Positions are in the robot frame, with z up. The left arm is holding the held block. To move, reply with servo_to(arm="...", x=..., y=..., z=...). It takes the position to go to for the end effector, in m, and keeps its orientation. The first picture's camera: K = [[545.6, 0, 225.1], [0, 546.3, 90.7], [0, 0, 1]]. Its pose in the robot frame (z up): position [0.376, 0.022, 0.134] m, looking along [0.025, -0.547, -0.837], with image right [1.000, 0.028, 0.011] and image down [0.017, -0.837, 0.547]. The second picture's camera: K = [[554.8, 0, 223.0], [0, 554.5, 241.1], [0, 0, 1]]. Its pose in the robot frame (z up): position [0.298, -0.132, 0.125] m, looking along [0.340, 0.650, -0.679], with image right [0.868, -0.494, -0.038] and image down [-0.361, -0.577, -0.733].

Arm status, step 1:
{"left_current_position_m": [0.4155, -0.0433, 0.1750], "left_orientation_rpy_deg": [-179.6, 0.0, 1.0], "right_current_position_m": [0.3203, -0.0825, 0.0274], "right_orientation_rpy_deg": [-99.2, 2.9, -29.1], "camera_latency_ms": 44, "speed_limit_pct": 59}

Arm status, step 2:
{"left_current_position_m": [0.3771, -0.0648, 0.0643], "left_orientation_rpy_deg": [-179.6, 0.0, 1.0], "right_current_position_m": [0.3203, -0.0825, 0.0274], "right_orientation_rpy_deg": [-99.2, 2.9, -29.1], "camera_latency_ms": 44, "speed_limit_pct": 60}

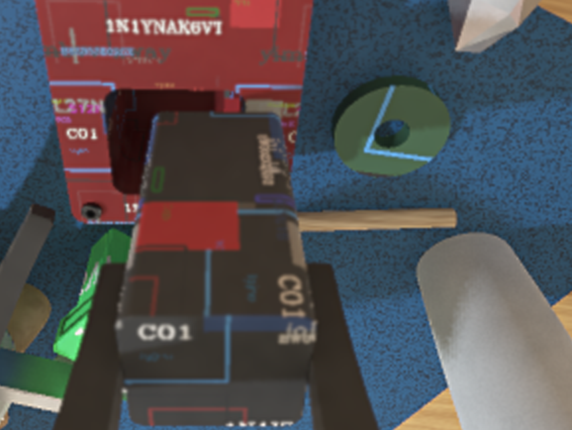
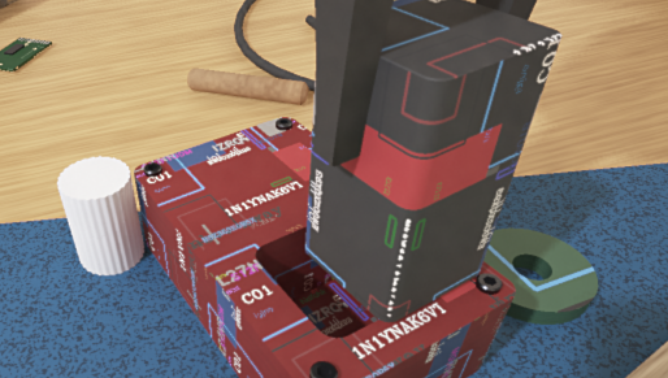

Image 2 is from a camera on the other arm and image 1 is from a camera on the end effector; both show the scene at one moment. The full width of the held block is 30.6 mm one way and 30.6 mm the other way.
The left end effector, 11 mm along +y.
servo_to(arm="left", x=0.3771, y=-0.0538, z=0.0643)
